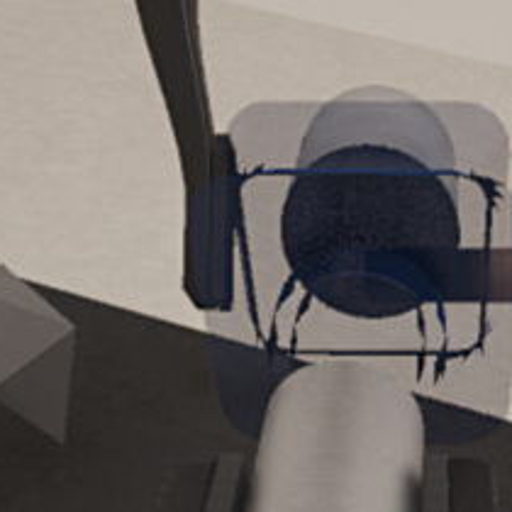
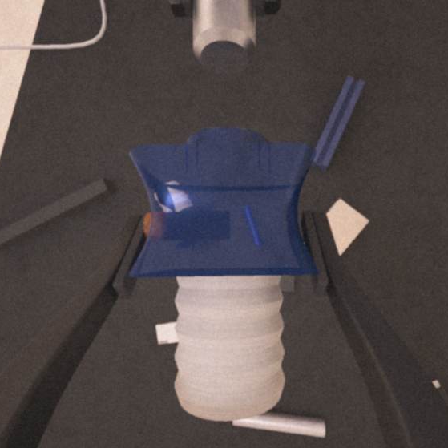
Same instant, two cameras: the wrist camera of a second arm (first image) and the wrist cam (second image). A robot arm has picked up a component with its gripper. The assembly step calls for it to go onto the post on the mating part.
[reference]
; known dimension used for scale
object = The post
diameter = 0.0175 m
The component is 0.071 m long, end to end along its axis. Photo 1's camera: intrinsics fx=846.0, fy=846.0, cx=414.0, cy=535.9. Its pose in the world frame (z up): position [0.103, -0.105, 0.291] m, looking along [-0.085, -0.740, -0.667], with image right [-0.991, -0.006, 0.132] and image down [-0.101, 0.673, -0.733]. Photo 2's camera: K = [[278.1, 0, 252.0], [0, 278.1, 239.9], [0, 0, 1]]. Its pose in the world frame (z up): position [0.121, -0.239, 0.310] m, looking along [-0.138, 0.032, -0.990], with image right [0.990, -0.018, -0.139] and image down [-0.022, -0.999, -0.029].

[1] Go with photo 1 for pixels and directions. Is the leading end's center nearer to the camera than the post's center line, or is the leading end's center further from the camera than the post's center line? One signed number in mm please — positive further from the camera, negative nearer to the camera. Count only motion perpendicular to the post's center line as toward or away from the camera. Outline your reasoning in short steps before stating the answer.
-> Photo 1: leading end at [357, 356], post at [346, 417]
Photo 2: leading end at [228, 145], post at [224, 58]
Let g be the gap along the axis, d the offset away from photo 1's camera, and s the offset to the right in photo 1
s ≈ 0.6 mm
In photo 1 it looks 8.5 mm out along the axis: 0.59 g - 0.81 d = 8.5
In photo 2 it looks 21.7 mm out along the axis: 0.8 g + 0.58 d + 0.14 s = 21.7
Solving: g = 22.7 mm, d = 6.0 mm
Answer: 6.0
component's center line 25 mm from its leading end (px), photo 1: [366, 271]
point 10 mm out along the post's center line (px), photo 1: [351, 369]
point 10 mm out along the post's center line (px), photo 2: [225, 93]
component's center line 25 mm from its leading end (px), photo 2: [229, 229]
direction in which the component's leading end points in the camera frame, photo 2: [-0.01, -1.00, 0.06]
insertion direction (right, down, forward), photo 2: [-0.01, -1.00, 0.06]
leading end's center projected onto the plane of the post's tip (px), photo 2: [227, 73]
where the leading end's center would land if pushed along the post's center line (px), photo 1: [346, 458]

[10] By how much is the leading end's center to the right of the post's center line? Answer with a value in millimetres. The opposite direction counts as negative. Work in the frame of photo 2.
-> 0.8

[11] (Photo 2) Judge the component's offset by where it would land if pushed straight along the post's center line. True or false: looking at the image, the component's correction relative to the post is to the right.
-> False
